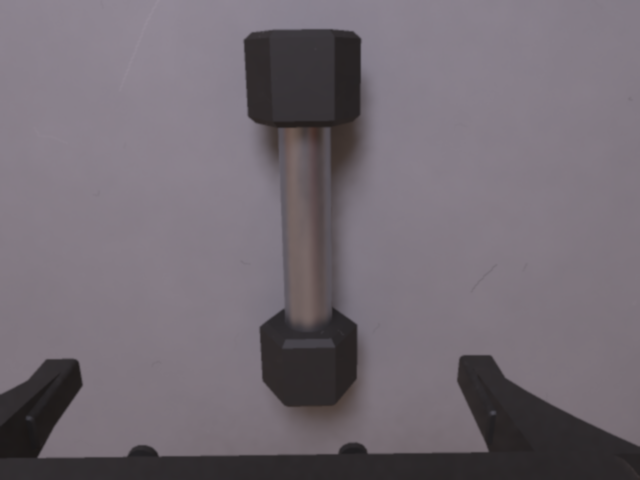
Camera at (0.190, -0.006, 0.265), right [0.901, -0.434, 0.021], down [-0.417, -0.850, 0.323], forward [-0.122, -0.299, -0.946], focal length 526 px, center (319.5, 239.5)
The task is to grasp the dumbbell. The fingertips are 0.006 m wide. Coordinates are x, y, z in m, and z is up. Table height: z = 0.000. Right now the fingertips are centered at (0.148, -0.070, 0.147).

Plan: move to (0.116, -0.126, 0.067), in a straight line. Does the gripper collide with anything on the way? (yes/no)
no
